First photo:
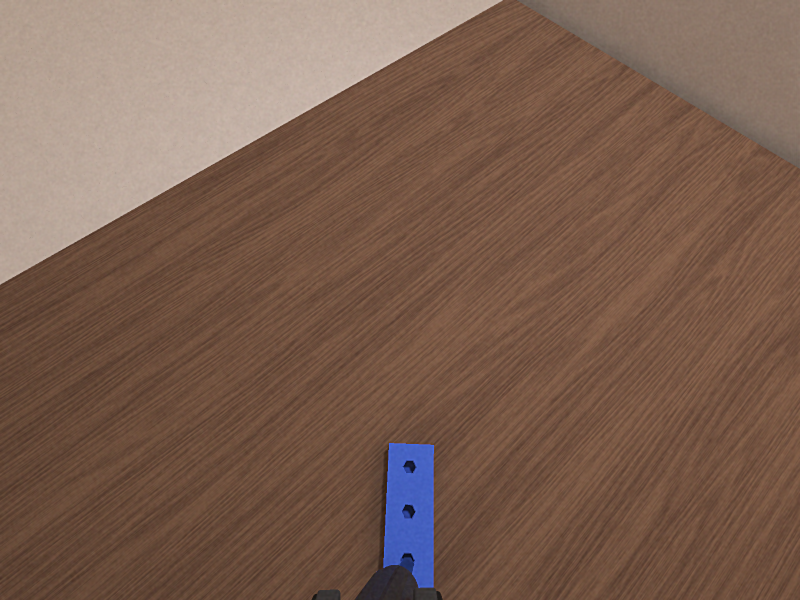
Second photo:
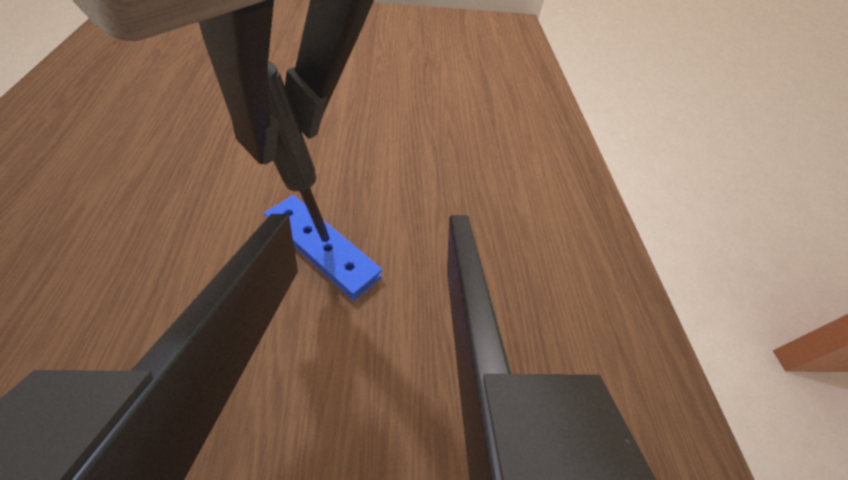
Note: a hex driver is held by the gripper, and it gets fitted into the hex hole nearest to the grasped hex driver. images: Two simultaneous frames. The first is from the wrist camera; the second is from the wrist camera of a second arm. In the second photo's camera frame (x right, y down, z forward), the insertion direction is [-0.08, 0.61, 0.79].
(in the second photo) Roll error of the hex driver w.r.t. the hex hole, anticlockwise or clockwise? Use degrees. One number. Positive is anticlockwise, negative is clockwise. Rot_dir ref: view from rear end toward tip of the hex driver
3

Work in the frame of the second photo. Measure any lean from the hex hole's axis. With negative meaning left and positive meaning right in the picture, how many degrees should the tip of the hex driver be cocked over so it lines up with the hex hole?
-8°

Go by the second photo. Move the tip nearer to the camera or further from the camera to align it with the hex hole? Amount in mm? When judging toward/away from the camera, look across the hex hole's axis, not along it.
nearer, 1 mm

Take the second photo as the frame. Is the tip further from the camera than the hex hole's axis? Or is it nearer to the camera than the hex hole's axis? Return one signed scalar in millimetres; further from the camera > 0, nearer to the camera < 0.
1

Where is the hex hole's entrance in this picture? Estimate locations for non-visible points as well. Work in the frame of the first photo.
[407, 561]

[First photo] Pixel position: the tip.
[407, 564]

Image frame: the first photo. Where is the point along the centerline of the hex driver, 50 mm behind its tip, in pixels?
[398, 586]

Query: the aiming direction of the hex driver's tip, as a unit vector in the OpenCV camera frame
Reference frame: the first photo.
[0.10, 0.46, 0.88]

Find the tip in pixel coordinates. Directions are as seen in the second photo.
[325, 239]

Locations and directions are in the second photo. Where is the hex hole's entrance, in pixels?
[327, 247]

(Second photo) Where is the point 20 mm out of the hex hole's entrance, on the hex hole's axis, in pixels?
[325, 231]

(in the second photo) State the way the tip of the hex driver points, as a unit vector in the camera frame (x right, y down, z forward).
[0.05, 0.58, 0.81]

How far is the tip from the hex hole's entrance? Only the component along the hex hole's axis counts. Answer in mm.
10 mm

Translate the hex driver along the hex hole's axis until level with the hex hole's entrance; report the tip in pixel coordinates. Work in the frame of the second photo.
[327, 246]

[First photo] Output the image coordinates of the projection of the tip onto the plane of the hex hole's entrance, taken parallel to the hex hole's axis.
[407, 559]
